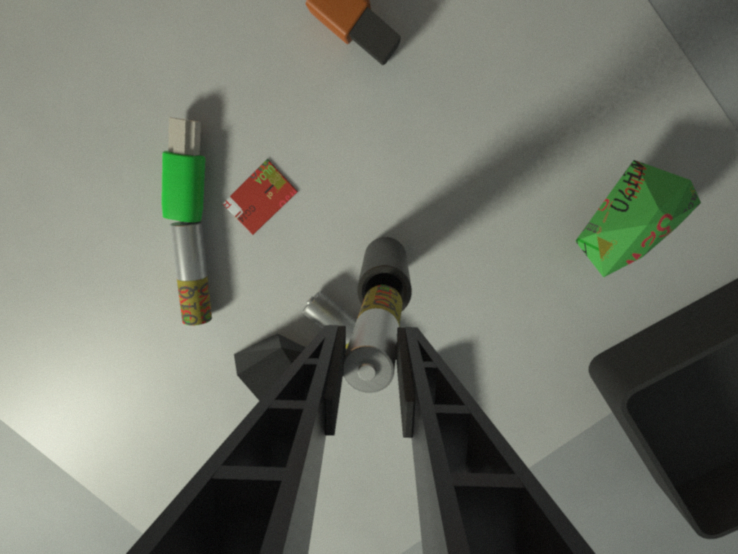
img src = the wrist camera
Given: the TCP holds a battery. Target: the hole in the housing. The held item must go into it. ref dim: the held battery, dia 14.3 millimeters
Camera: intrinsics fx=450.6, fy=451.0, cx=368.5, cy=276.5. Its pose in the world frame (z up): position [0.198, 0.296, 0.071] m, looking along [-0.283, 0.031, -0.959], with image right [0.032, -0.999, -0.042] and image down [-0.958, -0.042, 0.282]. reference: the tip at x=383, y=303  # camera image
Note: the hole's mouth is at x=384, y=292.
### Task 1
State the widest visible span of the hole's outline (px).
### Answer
39 px
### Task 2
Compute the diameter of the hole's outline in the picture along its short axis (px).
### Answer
37 px
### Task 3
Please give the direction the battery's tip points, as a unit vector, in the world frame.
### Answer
[0.03, -0.07, -1.00]
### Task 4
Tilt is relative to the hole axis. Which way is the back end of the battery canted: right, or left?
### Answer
It's canted left.
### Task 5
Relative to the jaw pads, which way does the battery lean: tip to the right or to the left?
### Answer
Right
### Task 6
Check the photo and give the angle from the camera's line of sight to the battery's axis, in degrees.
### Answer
22°
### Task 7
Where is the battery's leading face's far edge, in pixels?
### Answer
x=382, y=320
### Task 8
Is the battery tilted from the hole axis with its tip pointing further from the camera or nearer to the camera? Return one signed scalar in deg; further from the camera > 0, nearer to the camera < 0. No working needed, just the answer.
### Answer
-1
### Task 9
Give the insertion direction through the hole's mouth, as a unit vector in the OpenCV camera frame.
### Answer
[0.04, -0.28, 0.96]
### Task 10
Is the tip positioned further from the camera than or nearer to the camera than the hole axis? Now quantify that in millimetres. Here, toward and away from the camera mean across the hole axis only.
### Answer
Further, 2.8 mm
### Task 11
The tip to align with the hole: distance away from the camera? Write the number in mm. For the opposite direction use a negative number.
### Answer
-2.8
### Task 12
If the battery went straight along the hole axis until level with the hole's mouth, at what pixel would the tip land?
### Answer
x=383, y=298
